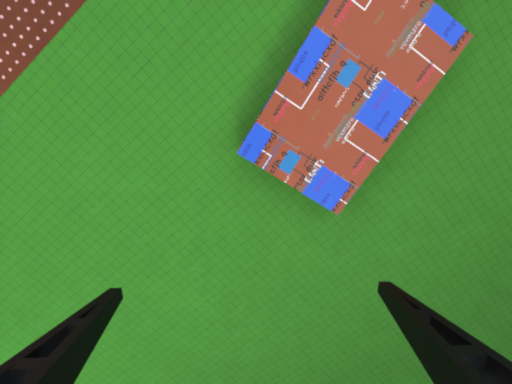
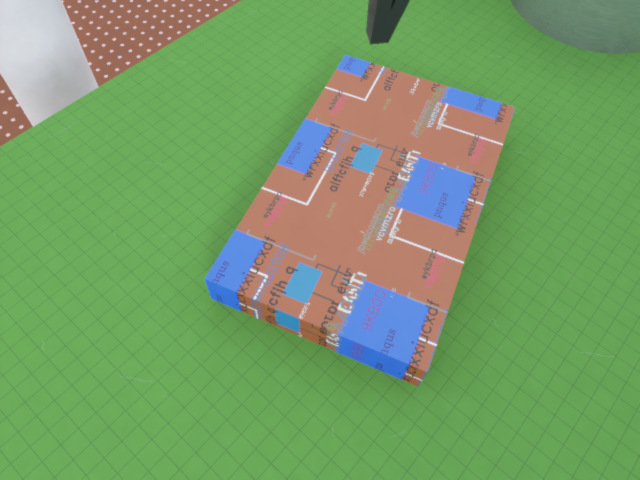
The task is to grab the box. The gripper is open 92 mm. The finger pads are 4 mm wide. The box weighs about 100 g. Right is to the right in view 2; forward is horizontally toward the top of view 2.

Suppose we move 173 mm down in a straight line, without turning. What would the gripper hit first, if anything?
The box
